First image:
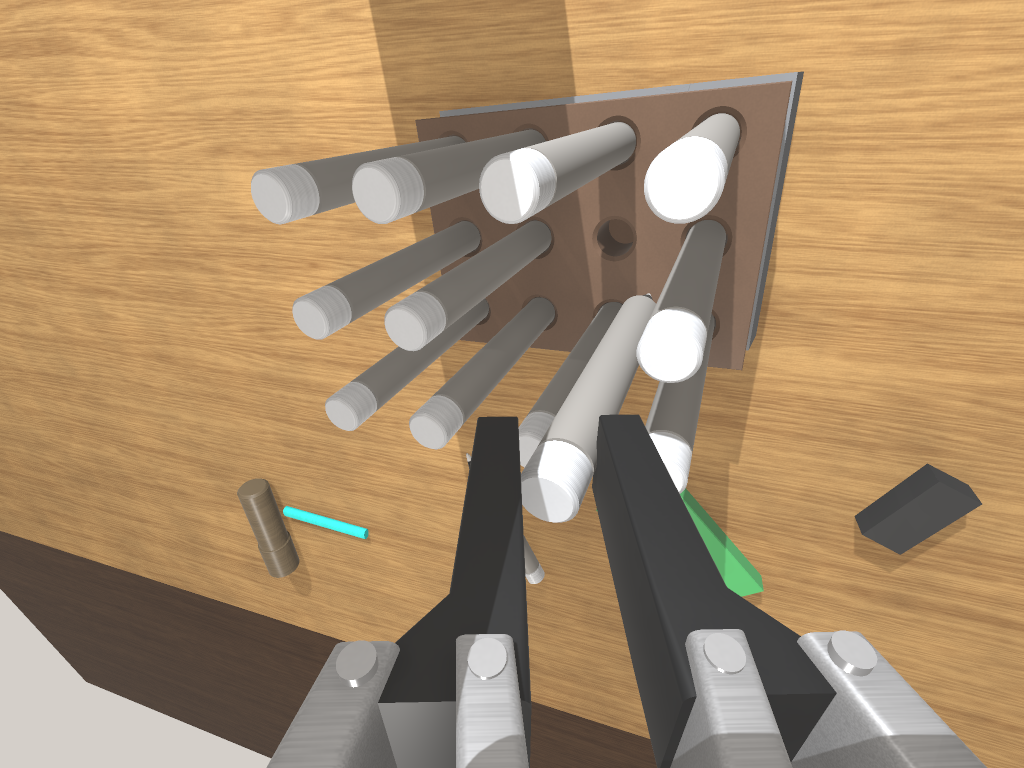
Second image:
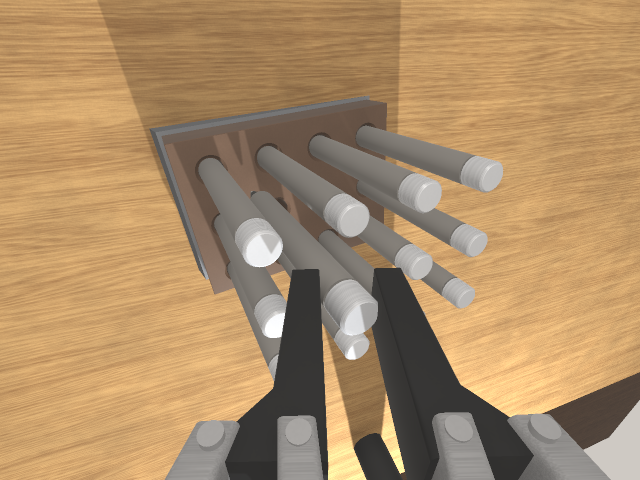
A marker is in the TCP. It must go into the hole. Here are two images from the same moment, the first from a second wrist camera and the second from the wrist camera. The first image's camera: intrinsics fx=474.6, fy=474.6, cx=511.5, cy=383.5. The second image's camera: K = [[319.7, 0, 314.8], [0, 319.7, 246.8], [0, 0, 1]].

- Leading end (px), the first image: [649, 294]
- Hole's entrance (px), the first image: [614, 239]
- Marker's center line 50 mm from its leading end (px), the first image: [621, 348]
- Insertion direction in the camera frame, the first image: [0.40, -0.49, 0.77]
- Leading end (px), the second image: [251, 191]
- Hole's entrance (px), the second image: [277, 210]
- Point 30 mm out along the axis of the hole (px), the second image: [294, 228]
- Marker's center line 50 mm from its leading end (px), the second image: [280, 224]
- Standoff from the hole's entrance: 7.9 mm
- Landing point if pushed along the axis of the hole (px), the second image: [248, 187]
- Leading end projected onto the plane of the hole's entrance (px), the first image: [652, 288]

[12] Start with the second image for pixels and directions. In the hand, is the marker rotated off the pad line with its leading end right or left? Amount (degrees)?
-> Left, 24.4 deg

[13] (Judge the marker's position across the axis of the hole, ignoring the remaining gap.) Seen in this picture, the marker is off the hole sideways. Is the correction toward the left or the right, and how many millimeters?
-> Toward the right, 18.2 mm

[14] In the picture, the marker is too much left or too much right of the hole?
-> Too much left

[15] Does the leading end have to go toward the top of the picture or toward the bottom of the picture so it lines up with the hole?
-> Down

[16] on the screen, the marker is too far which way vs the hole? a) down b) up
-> b

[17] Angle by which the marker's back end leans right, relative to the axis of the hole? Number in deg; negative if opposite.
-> 0.0

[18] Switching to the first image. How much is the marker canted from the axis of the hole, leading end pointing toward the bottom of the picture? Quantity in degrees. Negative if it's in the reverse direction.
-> 0.0

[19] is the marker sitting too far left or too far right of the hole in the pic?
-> too far right
